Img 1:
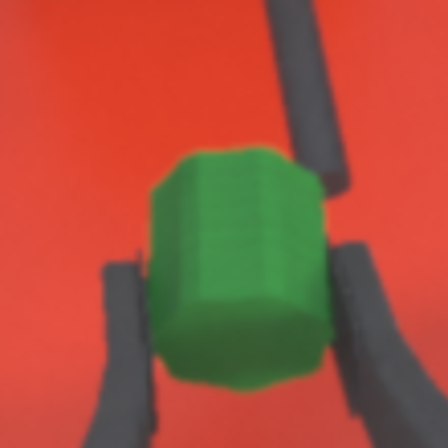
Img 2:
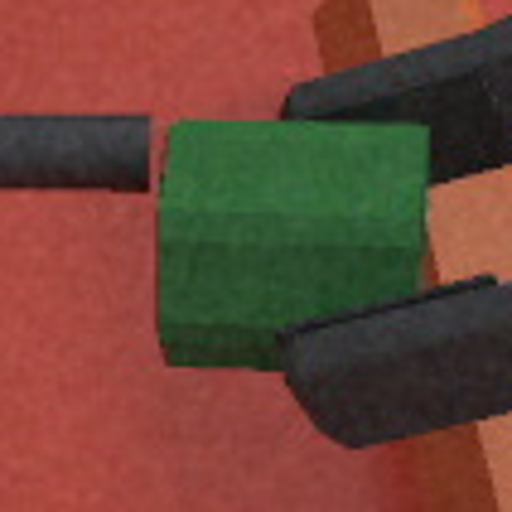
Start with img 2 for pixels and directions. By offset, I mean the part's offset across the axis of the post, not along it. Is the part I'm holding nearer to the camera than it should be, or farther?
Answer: It's nearer than it should be.
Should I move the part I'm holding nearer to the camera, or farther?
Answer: I should move it farther.
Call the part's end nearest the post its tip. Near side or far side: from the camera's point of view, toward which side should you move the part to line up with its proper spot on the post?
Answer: Far side
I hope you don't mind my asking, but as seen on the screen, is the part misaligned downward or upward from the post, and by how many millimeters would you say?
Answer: Downward, 7.4 mm
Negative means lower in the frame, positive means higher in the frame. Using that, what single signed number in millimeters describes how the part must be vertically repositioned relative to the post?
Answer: +7.4 mm
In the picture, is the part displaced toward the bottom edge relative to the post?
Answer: Yes
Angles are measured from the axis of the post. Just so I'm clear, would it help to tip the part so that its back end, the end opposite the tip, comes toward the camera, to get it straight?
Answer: No
